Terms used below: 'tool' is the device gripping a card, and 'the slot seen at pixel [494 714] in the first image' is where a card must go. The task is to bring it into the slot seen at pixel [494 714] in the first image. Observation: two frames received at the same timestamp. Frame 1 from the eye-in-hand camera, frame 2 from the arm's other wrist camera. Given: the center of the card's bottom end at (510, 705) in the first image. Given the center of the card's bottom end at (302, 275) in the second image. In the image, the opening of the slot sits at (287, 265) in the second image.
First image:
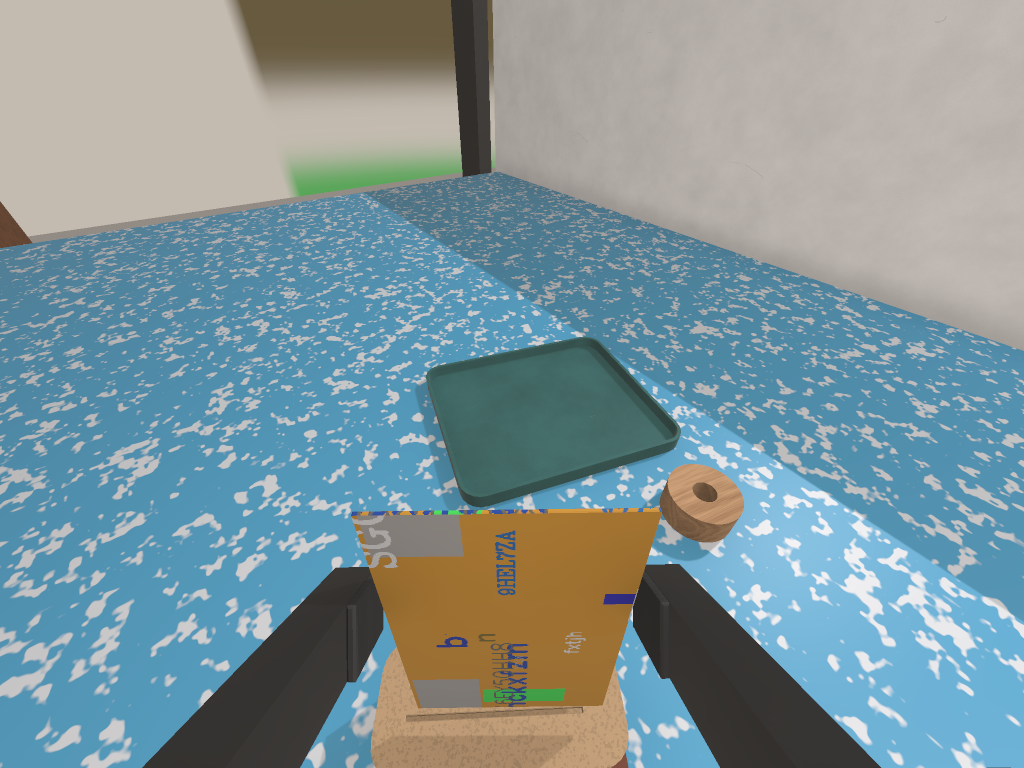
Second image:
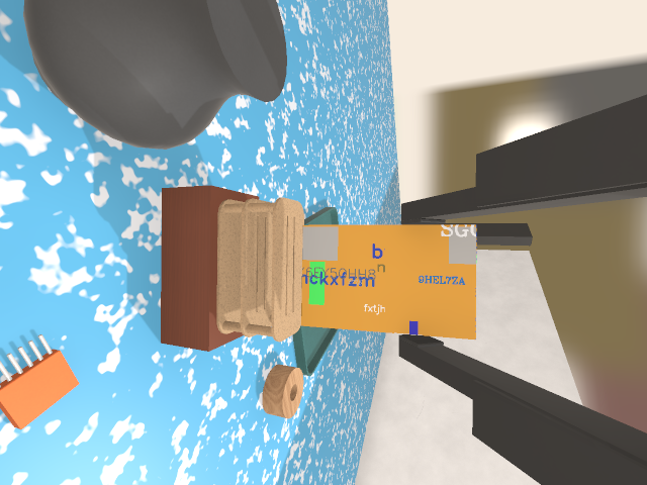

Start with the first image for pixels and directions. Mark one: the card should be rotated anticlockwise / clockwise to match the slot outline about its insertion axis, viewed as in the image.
anticlockwise

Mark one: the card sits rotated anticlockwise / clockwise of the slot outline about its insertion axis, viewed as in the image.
clockwise

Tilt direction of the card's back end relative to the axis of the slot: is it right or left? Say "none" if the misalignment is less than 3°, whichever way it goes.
none

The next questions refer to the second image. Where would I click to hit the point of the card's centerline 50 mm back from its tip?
(397, 278)

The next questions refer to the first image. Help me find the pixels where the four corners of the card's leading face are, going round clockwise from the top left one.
(423, 704), (597, 702), (597, 706), (423, 708)

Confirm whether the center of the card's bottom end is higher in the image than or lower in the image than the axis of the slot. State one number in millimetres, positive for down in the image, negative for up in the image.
0

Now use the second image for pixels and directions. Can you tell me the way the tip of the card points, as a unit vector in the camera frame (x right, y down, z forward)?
[-0.97, -0.01, 0.25]

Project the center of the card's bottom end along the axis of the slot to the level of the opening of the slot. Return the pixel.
(287, 274)

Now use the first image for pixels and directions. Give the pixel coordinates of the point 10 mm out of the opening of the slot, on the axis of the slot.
(493, 706)

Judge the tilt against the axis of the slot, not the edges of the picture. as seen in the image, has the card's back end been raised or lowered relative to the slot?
it's been raised.

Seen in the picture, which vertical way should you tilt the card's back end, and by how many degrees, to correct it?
Down, 7°

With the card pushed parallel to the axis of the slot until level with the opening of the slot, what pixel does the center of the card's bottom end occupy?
(510, 712)

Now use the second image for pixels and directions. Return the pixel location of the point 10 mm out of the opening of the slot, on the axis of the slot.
(303, 266)

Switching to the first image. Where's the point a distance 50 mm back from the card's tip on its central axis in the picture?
(508, 617)

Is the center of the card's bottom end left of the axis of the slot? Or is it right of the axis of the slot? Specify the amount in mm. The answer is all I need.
Right, 5 mm

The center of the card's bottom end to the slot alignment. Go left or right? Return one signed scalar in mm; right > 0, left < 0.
-5

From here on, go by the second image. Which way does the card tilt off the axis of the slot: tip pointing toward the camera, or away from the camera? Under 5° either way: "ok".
Toward

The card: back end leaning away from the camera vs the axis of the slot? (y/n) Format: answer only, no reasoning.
Yes
